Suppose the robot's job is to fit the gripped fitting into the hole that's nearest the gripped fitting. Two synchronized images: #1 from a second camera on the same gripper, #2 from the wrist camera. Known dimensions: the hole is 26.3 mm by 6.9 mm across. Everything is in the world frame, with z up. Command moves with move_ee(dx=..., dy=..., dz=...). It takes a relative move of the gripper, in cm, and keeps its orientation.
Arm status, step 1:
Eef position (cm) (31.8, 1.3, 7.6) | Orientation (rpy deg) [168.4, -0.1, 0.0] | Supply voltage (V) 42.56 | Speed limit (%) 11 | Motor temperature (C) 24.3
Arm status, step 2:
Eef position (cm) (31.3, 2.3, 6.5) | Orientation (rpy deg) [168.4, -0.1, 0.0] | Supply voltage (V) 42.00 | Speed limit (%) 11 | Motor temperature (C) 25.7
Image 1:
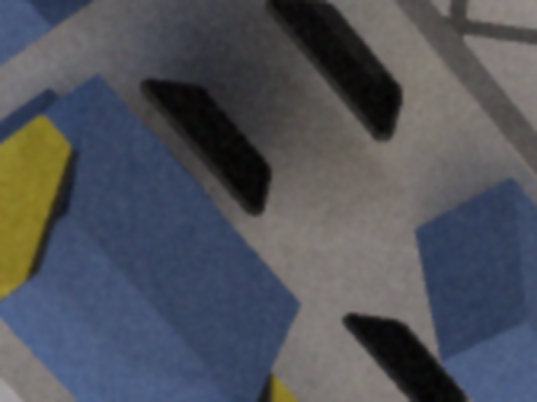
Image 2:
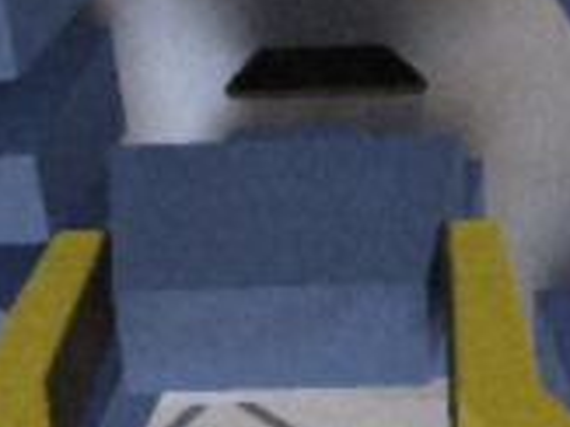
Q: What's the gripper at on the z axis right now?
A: 6.5

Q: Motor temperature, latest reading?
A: 25.7 C

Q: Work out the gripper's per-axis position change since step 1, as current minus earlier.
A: (-0.5, 1.0, -1.1)
